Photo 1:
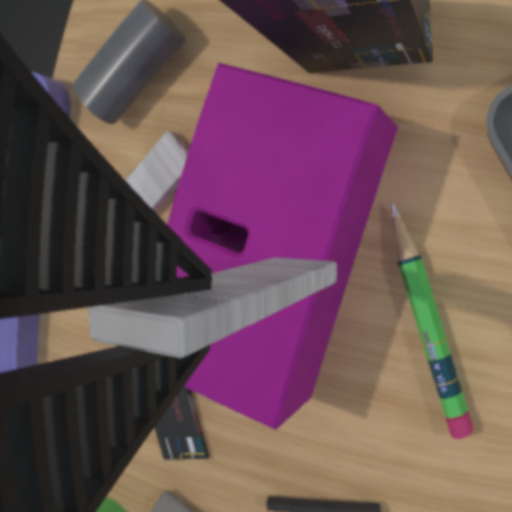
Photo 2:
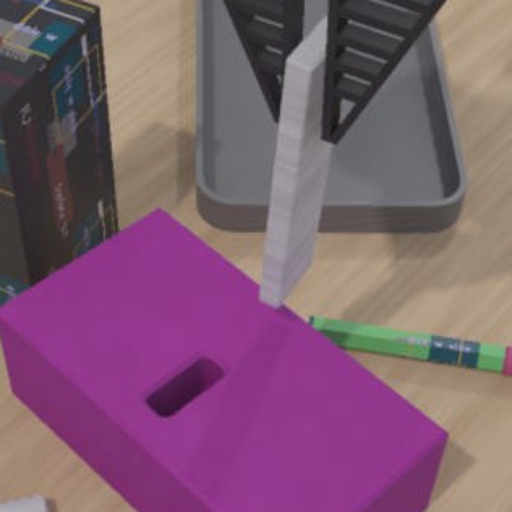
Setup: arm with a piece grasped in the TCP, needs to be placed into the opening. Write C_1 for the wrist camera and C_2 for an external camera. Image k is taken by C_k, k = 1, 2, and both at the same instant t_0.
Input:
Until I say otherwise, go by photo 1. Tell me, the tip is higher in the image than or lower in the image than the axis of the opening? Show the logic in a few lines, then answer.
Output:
Tip at (304, 269), opening at (216, 231)
Gap along the axis ≈ 11.9 mm
Pushed straight in, it lands at (316, 267)
Its miss has a component of 44.9 px down in the image
Scale that way ≈ 2.98 px/mm
Offset = 44.9 / 2.98 = 15.1 mm
So: Lower

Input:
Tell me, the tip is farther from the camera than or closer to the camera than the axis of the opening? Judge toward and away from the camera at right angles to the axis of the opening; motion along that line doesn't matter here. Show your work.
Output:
Photo 1: tip at (304, 269), opening at (216, 231)
Photo 2: tip at (285, 281), opening at (185, 383)
Let g be the gap along the axis, d the offset away from photo 1's camera, and s the offset downward in photo 1
s ≈ 15.1 mm
In photo 1 it looks -26.7 mm out along the axis: 0.48 g + 0.87 d - 0.07 s = -26.7
In photo 2 it looks 28.1 mm out along the axis: 0.6 g - 0.73 d - 0.34 s = 28.1
Solving: g = 11.7 mm, d = -35.9 mm
So: Closer

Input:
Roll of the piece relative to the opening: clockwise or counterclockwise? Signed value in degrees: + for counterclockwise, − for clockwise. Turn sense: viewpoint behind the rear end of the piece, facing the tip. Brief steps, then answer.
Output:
Across its tip, its midline runs from (304, 278) to (304, 261)
Matched to the opening, that would run from (302, 277) to (306, 262)
So it's rolled about 16° counterclockwise
So: 16

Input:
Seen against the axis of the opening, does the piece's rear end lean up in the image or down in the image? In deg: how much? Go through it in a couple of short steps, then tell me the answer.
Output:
Tip at (304, 269)
50 mm back along its center line: (227, 297)
If it were straight, that would be at (229, 286)
The difference has a component of 10.8 px down in the image
At about 4.54 px/mm, that's 10.8 / 4.54 = 2.4 mm
Its rear end leans asin(2.4 / 50) = 3° that way, so its tip points up in the image
So: 3 degrees down

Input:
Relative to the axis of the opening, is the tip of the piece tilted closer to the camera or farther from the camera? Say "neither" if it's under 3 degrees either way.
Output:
neither
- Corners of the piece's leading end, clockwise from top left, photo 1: (276, 259), (334, 263), (334, 280), (275, 275)
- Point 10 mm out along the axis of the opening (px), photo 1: (202, 231)
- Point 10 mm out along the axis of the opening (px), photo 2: (185, 361)
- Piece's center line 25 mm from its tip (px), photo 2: (294, 221)
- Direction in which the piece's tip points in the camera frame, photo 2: [-0.10, 0.59, 0.80]
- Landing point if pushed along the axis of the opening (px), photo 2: (283, 309)

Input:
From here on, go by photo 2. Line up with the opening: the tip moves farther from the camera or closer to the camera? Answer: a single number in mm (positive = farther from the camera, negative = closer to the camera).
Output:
-28.2

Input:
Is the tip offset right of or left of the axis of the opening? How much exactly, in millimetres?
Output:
26.8 mm right
